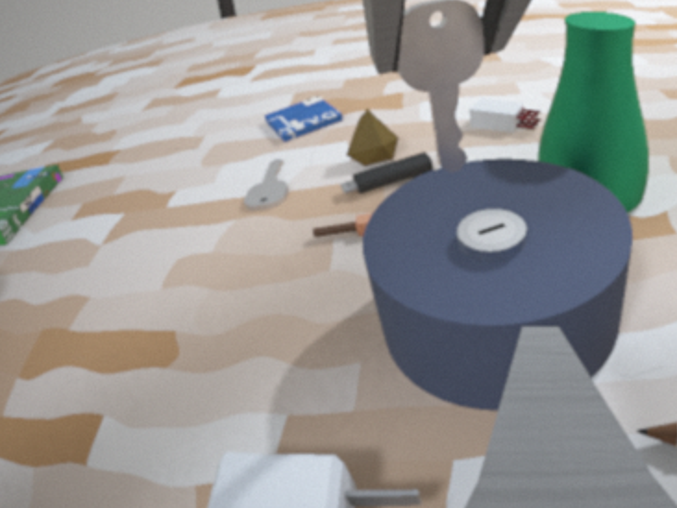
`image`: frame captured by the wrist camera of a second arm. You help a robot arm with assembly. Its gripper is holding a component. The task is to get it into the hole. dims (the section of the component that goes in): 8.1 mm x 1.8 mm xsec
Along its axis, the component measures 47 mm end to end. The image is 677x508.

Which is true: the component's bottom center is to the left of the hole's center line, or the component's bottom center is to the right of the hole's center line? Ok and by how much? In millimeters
Left, 9.1 mm
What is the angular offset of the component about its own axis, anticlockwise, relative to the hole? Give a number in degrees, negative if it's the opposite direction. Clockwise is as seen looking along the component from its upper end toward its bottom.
0.0
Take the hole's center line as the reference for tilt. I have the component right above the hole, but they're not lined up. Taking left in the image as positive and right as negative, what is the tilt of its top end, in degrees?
1.6°
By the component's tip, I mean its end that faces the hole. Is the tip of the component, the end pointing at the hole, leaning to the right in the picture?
Yes
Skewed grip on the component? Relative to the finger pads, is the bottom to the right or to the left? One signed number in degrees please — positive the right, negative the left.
+3.5
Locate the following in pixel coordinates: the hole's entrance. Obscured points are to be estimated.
[491, 229]
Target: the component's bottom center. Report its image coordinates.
[454, 170]
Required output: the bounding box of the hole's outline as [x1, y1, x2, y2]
[477, 222, 506, 235]
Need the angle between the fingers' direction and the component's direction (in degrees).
29.1°
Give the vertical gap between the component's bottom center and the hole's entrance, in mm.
20.5 mm
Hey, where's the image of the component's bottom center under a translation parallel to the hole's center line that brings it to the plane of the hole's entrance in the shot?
[460, 231]
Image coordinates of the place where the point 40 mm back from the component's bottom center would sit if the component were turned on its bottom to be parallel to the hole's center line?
[442, 25]
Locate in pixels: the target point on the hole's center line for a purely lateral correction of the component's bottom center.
[488, 168]
